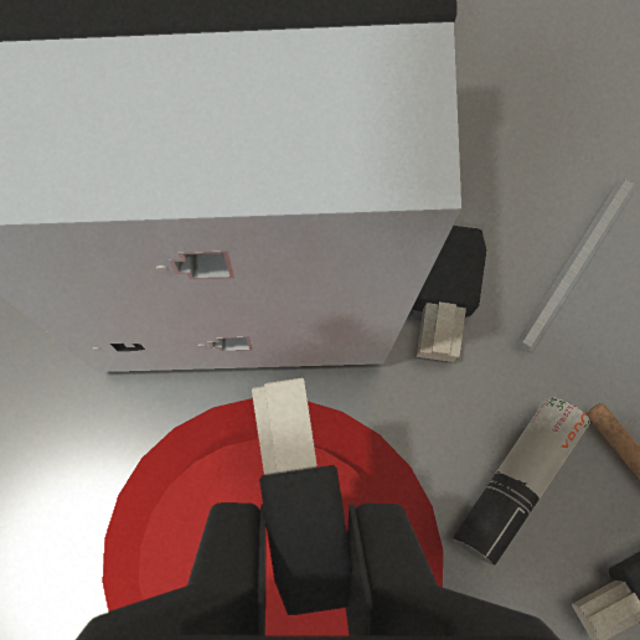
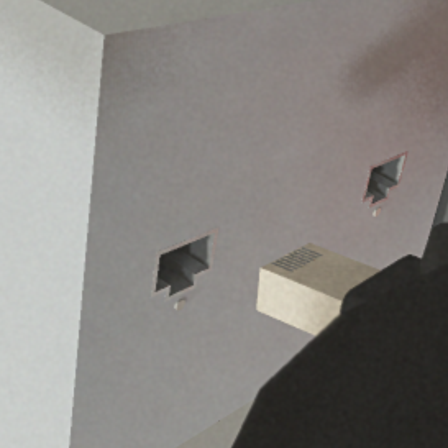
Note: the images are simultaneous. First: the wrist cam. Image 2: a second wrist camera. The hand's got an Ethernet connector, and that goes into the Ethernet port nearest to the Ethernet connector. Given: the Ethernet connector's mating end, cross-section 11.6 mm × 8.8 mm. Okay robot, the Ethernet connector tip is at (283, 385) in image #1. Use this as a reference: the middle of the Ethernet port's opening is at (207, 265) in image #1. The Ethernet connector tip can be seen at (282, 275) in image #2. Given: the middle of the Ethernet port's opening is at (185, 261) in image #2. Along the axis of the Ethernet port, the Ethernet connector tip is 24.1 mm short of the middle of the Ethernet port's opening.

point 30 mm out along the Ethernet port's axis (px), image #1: (210, 426)
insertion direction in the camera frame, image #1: [-0.02, -1.00, 0.08]
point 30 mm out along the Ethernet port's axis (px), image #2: (325, 352)
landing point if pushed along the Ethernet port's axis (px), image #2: (162, 201)
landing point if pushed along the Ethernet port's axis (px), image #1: (280, 249)
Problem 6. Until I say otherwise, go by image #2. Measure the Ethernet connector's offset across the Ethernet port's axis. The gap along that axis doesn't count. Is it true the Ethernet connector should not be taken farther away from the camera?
No
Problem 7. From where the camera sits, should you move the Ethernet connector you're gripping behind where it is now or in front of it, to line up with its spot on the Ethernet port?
Behind
